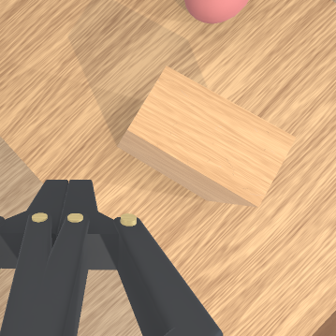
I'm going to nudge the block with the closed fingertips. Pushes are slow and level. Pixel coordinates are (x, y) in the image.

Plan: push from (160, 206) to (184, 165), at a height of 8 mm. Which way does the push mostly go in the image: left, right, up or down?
up

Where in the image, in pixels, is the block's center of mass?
(189, 142)

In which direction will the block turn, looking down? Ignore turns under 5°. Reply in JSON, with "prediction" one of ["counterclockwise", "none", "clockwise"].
{"prediction": "counterclockwise"}
